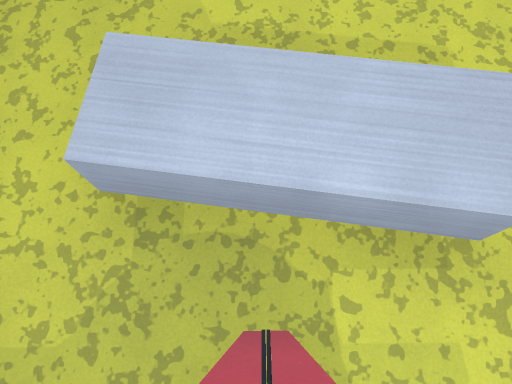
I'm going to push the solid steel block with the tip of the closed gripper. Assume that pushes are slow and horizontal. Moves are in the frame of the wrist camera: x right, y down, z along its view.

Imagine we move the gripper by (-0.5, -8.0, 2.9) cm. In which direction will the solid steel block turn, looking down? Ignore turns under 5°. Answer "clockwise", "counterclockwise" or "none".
clockwise

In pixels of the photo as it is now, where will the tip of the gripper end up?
(249, 74)

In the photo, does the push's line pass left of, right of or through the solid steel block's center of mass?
Left of it
